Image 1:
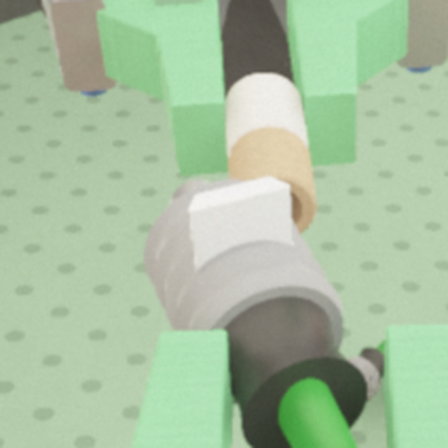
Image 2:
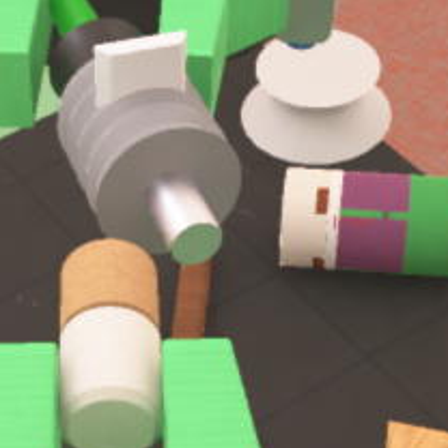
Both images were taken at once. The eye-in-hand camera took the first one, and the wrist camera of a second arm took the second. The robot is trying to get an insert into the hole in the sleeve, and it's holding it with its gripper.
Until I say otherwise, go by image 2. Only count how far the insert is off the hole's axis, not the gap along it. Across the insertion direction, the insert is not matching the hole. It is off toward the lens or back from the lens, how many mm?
Toward the lens, 3 mm.

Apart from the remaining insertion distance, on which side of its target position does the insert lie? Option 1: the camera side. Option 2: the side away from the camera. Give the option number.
1

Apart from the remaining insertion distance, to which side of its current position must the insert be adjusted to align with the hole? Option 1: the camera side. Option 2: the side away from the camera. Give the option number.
2

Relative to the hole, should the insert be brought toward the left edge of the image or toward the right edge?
It should be brought toward the left edge.

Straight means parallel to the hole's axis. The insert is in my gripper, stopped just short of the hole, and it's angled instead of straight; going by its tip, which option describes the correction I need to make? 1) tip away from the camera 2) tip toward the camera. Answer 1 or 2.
2

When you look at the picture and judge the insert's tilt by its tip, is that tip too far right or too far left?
The tip is too far right.
